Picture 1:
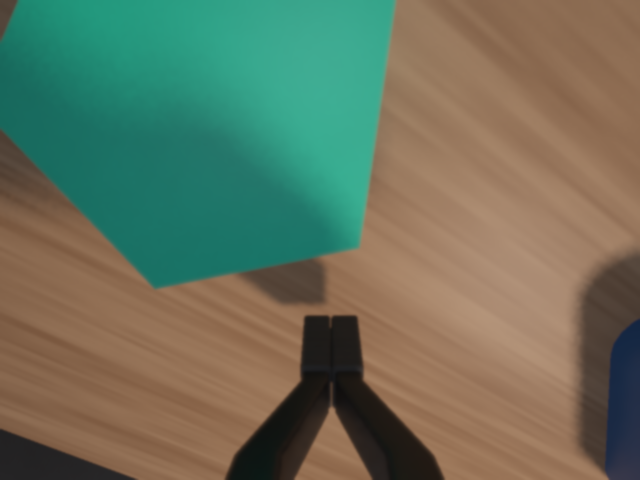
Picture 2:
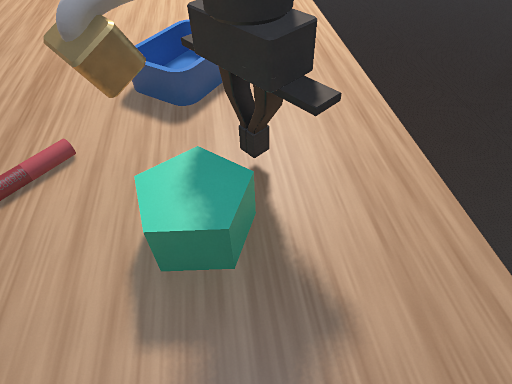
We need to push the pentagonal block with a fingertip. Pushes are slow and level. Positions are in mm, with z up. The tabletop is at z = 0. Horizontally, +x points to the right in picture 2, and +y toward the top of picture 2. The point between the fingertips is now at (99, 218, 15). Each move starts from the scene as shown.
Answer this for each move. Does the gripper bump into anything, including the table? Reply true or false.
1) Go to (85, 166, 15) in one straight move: true
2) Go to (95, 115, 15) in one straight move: true
